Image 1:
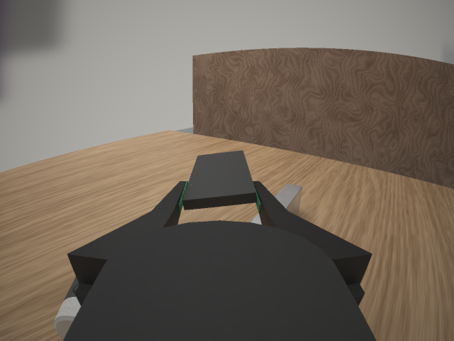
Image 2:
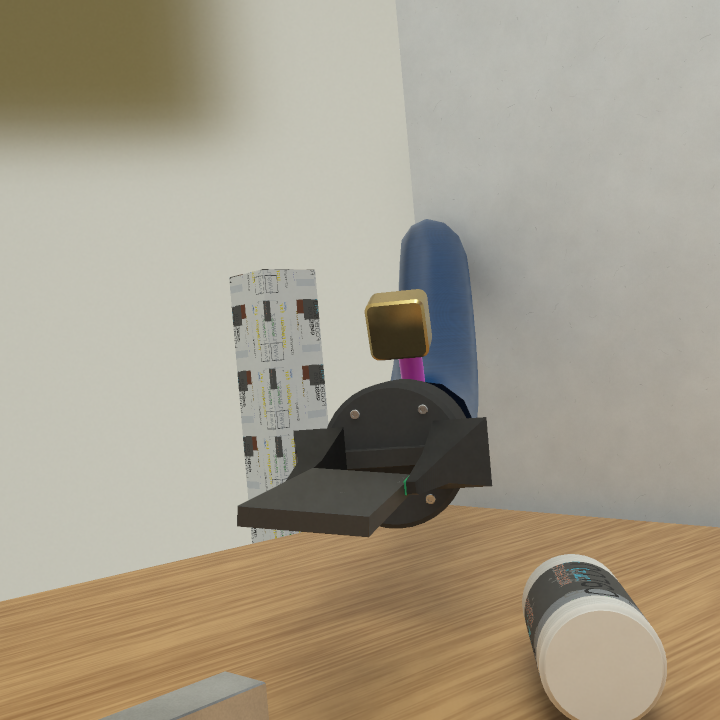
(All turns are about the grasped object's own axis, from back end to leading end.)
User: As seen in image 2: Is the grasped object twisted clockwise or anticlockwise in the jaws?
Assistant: clockwise
